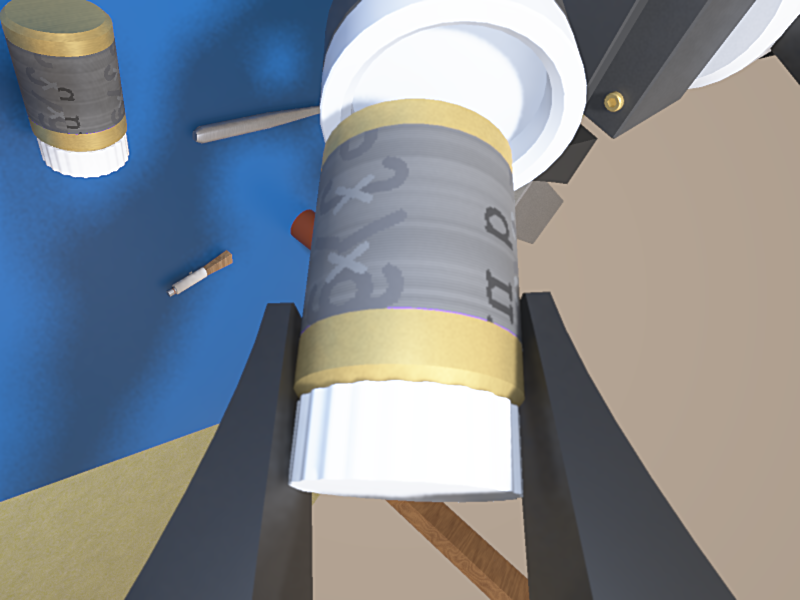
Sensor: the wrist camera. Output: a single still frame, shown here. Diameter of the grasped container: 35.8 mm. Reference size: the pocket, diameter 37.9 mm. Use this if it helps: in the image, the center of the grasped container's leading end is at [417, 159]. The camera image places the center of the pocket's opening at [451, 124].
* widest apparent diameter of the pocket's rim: 205 px
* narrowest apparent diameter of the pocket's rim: 158 px
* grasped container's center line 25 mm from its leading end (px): [412, 275]
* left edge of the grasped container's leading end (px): [336, 162]
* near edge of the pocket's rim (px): [446, 32]
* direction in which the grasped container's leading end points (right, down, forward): [0.05, -0.91, 0.41]
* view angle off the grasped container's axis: 51.5°
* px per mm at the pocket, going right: 5.3
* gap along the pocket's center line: 4 mm
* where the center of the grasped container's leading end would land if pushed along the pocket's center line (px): [416, 145]
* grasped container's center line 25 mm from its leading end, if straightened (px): [423, 266]
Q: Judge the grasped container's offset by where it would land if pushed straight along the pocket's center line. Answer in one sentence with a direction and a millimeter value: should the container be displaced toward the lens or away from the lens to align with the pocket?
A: It should be displaced 4 mm toward the lens.
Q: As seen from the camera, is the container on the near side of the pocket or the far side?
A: far
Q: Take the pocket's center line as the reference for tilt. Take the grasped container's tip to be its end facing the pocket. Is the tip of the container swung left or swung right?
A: It's swung right.
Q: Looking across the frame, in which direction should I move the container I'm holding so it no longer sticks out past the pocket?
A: To the right.
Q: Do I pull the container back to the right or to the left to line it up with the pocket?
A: right
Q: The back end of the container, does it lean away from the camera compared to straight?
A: Yes
